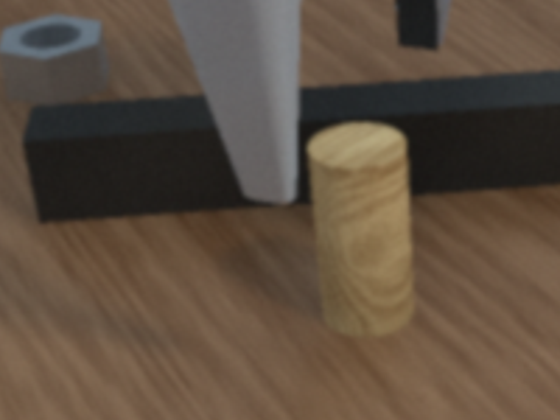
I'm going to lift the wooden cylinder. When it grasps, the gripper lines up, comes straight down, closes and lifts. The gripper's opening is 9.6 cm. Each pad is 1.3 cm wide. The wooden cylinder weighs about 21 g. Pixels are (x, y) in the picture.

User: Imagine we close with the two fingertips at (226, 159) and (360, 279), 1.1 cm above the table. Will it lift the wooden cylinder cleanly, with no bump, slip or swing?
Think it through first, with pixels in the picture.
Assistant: Way in: a finger hits the wooden cylinder at (371, 139).
Answer: No
